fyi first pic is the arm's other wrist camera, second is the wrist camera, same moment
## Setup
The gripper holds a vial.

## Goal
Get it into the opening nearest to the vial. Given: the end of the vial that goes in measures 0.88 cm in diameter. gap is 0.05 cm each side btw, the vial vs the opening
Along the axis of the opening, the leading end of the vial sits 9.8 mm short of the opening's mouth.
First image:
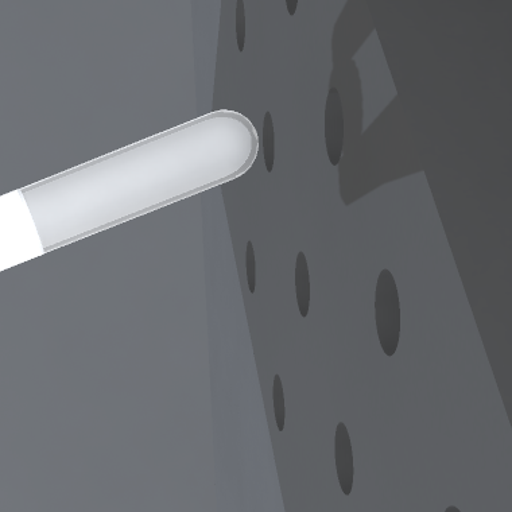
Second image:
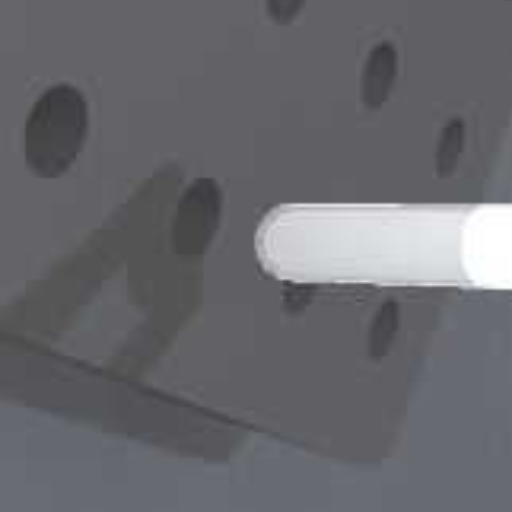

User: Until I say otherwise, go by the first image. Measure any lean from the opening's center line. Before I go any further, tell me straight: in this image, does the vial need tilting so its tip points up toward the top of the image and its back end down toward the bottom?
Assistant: No
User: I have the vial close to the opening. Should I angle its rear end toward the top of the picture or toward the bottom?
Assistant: Top
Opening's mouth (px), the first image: (333, 126)
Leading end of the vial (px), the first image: (255, 132)
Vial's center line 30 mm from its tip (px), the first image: (31, 221)
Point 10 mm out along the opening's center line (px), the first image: (252, 133)
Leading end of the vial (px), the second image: (265, 241)
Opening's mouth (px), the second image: (197, 217)
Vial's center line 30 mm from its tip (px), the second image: (485, 246)
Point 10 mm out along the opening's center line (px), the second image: (270, 238)
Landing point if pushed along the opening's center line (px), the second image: (194, 220)
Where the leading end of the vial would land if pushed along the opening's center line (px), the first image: (335, 125)
